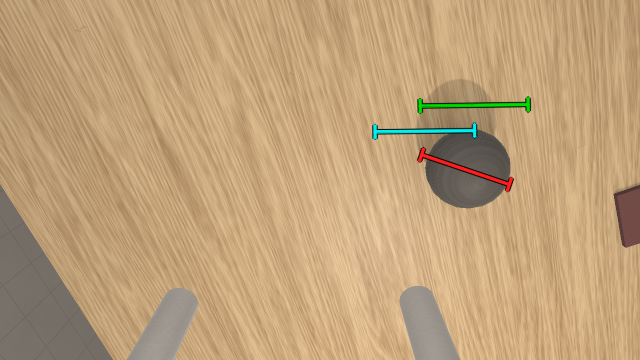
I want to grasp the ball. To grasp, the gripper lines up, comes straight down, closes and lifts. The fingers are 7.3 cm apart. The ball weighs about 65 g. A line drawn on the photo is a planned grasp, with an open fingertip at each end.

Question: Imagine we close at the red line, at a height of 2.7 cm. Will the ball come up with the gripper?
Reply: Yes.
